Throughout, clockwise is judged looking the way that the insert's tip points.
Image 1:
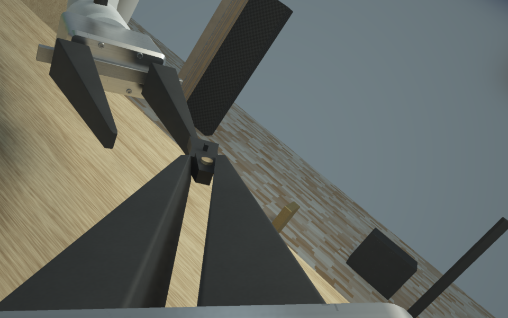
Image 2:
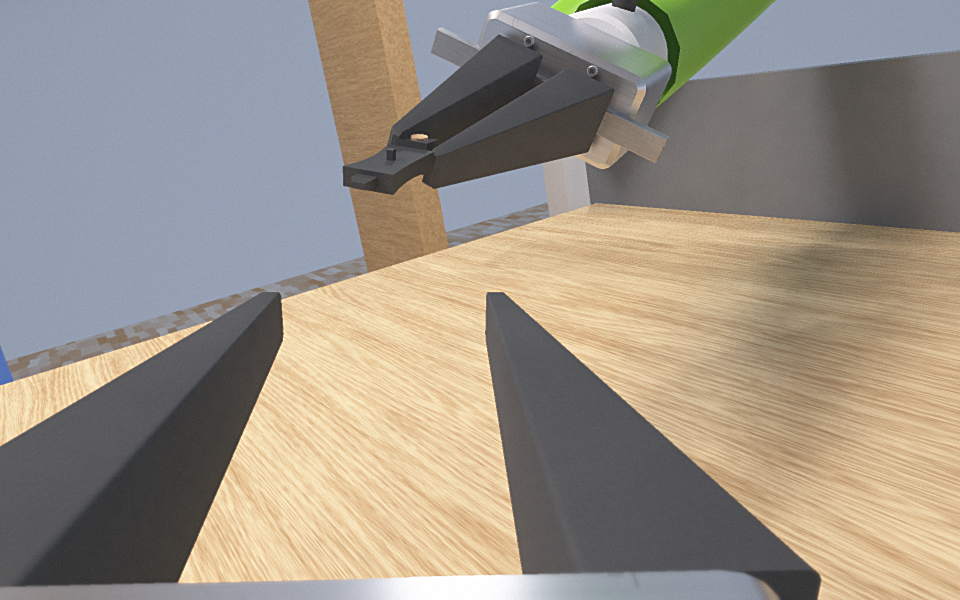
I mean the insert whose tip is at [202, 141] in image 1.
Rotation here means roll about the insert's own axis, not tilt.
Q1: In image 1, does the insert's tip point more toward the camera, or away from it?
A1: Away

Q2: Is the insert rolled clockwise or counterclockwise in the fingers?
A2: Clockwise
